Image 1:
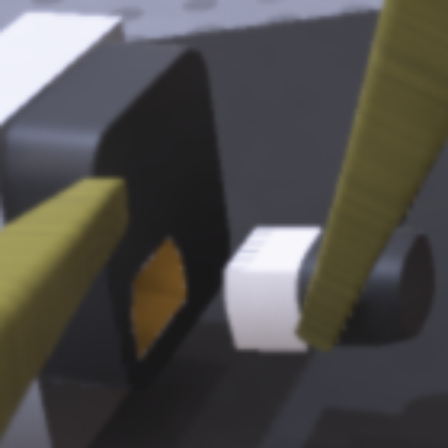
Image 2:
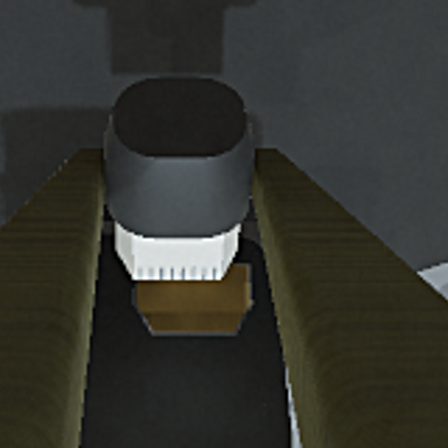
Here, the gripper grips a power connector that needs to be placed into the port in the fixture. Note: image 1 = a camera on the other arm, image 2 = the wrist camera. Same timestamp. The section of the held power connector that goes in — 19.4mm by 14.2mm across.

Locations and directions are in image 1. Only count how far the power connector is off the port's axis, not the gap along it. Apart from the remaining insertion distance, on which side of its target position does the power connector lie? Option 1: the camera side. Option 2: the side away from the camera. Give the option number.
2
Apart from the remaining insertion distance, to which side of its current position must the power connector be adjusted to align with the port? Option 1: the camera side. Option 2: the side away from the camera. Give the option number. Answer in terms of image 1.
1
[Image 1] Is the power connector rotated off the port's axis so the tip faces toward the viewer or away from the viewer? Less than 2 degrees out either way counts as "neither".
Away
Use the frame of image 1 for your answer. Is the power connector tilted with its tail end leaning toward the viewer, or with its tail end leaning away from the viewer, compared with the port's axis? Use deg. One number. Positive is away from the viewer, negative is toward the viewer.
-3
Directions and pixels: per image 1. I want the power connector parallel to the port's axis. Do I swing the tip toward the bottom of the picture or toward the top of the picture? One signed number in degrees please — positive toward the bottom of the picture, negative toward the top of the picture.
-5
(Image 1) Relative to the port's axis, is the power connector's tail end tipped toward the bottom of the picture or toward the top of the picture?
Up
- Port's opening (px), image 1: (158, 292)
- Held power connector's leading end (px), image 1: (248, 283)
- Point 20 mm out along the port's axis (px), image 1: (264, 303)
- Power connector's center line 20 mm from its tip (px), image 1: (355, 284)
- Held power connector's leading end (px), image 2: (176, 244)
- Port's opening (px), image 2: (193, 297)
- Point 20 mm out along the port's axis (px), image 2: (195, 219)
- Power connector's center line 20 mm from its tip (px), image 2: (178, 166)
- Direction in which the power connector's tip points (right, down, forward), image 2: [0.00, 0.67, 0.75]
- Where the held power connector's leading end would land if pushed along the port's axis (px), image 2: (175, 305)
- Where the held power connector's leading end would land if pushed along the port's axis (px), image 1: (163, 275)
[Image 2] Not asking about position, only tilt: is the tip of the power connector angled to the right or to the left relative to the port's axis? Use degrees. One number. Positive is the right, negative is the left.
0
